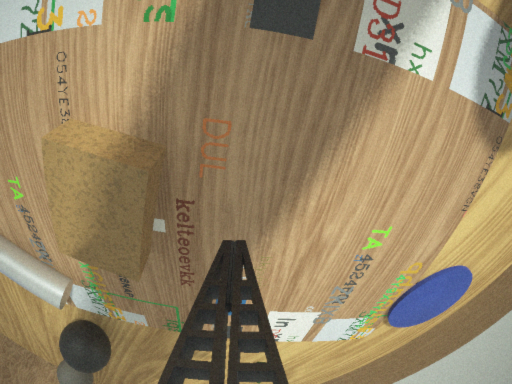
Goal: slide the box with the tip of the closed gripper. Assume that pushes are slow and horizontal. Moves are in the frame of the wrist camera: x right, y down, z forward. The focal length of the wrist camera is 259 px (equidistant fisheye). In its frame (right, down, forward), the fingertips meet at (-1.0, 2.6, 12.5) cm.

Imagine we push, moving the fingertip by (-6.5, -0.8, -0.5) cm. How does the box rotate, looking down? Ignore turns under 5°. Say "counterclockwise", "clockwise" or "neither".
clockwise

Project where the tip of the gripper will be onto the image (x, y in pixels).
(109, 228)

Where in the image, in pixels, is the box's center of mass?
(101, 206)

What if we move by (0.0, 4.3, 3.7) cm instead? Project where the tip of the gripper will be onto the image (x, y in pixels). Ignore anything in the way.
(240, 296)
